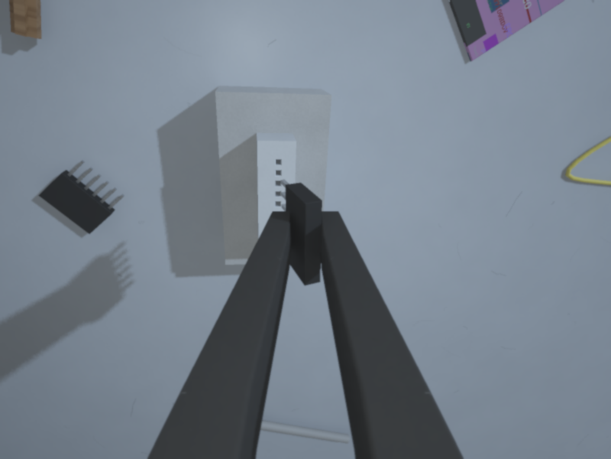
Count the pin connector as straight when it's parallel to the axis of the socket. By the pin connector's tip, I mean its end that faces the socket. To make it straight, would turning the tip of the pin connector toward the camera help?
No
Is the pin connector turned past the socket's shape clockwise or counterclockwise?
counterclockwise
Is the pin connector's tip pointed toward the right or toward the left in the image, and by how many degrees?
Toward the left, 14°
